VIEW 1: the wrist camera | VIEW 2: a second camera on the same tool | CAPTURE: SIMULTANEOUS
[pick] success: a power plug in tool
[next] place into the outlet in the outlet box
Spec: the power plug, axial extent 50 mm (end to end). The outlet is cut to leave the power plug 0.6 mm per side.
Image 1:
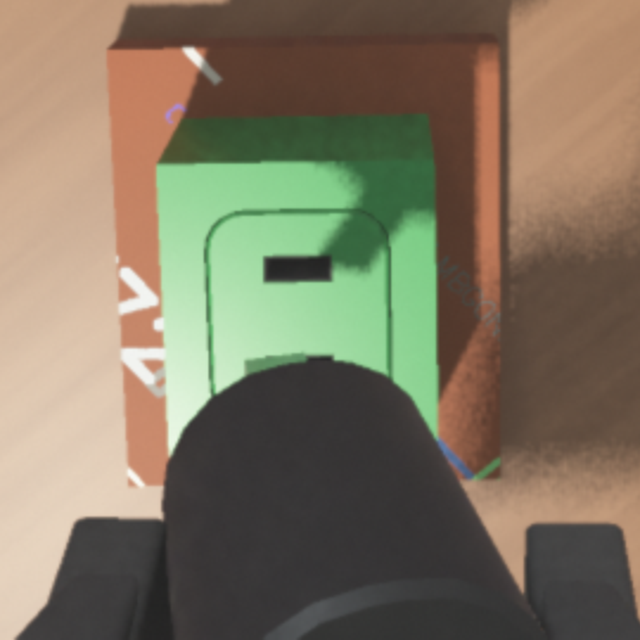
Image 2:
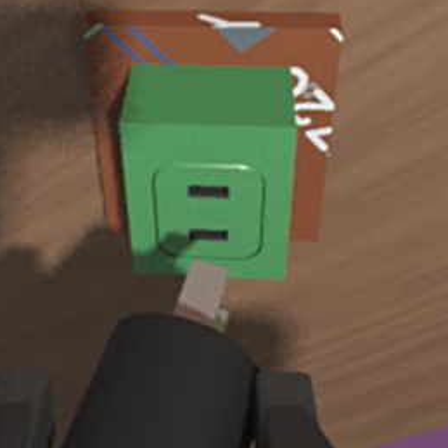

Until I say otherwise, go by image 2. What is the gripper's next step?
Swing the power plug's rear end 14° to the right and 2° toward the viewer, pivoting on its tip. Shift the power plug 1 mm to the left and 2 mm away from the viewer. Then push it straight in.
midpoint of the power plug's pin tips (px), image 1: [275, 418]
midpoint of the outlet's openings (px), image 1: [299, 318]
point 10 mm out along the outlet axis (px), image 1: [293, 359]
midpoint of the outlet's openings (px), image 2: [208, 214]
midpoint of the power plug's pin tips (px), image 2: [211, 286]
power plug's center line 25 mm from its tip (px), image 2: [167, 423]
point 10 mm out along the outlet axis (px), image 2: [206, 253]
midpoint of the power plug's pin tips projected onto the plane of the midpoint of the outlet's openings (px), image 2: [215, 207]
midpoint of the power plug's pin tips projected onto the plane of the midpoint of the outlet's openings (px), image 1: [288, 335]

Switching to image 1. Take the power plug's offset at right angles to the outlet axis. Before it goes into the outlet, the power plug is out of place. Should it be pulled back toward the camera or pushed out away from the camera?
Pulled back

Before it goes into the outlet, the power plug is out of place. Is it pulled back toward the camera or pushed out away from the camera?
Pushed out
